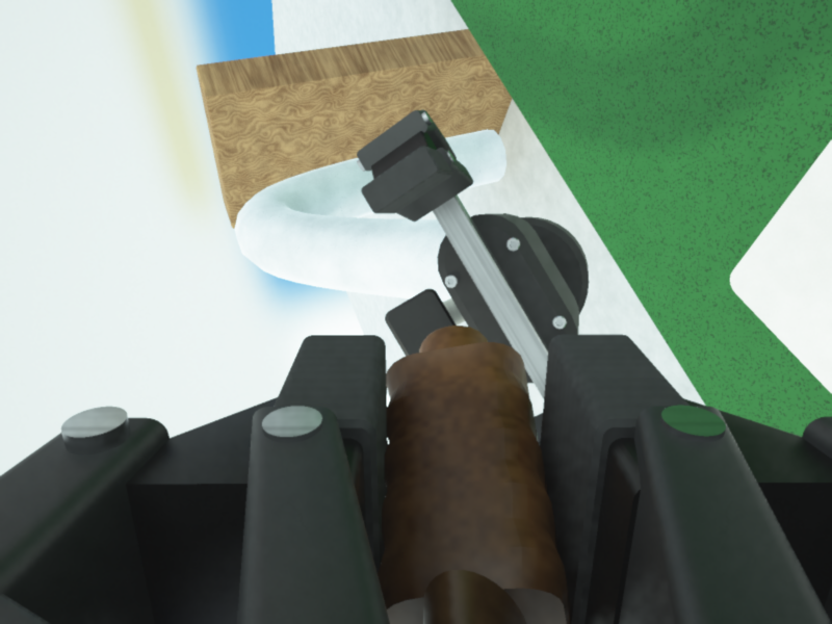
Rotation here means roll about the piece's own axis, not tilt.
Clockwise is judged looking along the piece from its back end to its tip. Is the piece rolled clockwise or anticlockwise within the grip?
Anticlockwise
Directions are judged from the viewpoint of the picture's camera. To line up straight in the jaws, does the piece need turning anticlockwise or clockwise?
Clockwise
